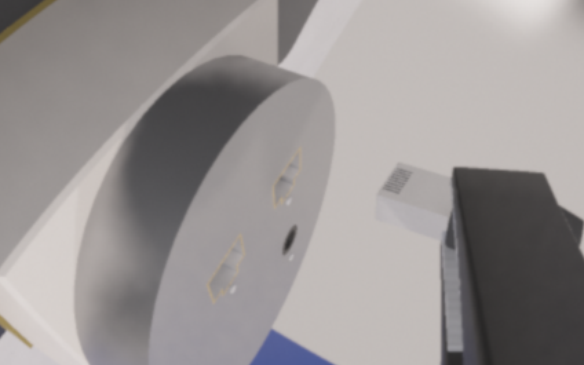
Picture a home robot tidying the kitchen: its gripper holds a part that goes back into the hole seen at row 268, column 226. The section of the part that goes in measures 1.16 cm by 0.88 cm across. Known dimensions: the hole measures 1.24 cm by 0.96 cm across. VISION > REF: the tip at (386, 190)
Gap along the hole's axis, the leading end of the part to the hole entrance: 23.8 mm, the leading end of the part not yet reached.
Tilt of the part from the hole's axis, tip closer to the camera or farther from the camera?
farther

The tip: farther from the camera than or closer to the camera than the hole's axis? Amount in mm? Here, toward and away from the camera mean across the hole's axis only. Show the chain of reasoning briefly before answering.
Tip at (386, 190), hole at (226, 268)
Gap along the axis ≈ 23.8 mm
Pushed straight in, it lands at (284, 150)
Its miss has a component of 7.8 px farther from the camera
Scale that way ≈ 1.67 px/mm
Offset = 7.8 / 1.67 = 4.7 mm
So: farther, 4.7 mm

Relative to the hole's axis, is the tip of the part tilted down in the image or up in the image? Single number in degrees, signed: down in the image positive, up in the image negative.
3

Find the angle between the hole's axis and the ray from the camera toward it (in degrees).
69°

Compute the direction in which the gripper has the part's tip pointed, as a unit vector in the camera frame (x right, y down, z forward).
[-0.93, -0.29, 0.24]
